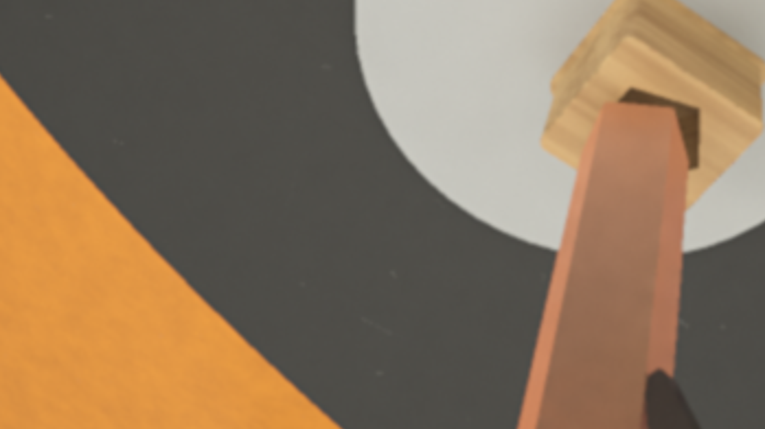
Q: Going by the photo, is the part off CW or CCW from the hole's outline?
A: It's off 14° CCW.
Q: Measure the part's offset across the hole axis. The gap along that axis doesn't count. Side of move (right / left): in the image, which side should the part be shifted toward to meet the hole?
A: Right
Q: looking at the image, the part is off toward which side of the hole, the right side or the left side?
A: the left side
